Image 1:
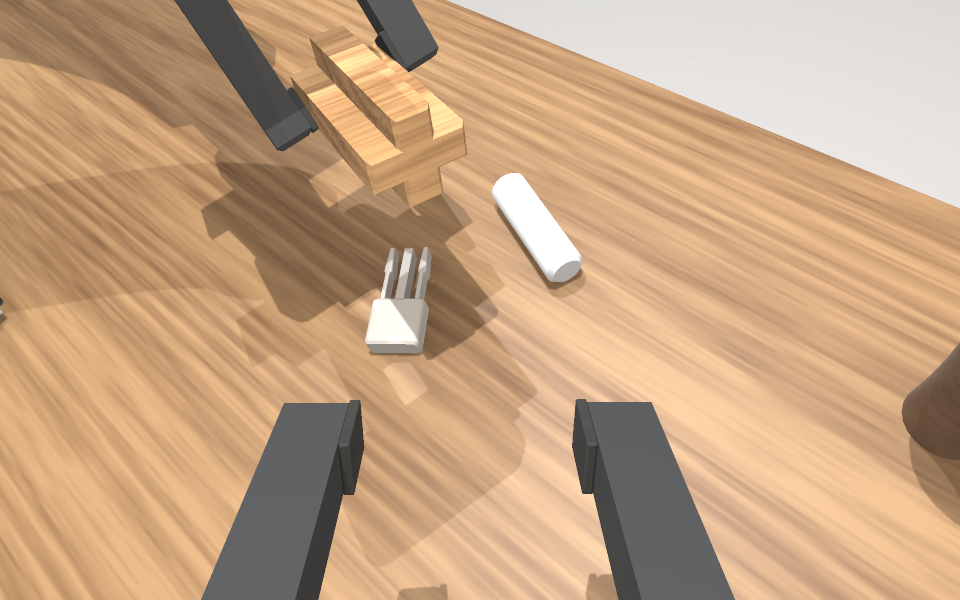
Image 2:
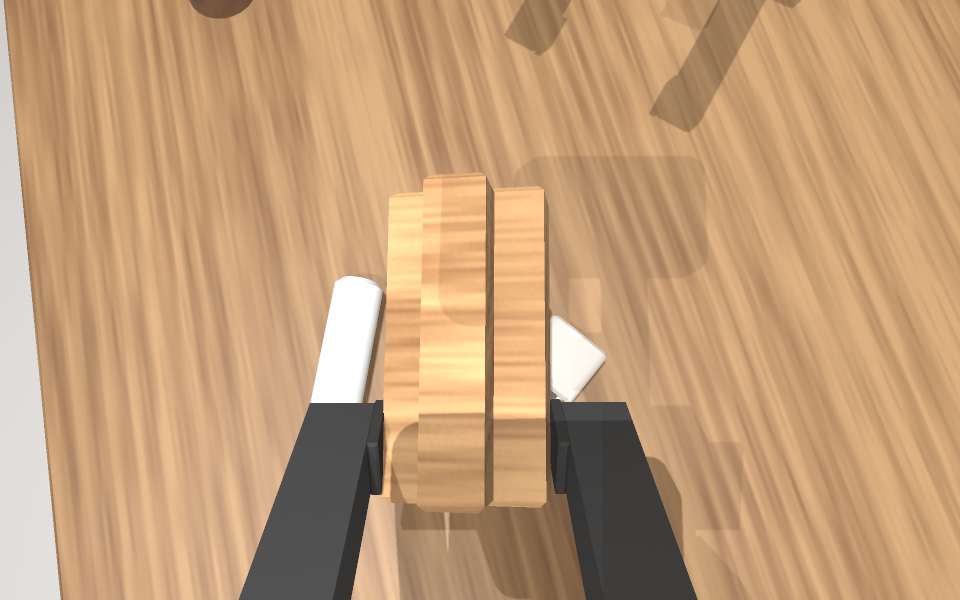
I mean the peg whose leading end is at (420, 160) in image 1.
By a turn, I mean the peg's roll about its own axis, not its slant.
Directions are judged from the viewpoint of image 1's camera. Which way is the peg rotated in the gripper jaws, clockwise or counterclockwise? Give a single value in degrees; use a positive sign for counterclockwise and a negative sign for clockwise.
-11
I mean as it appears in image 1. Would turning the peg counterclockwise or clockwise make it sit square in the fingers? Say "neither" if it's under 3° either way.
counterclockwise
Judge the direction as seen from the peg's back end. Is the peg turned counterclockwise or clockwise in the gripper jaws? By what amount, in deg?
counterclockwise, 11°
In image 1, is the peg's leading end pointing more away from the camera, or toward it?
toward
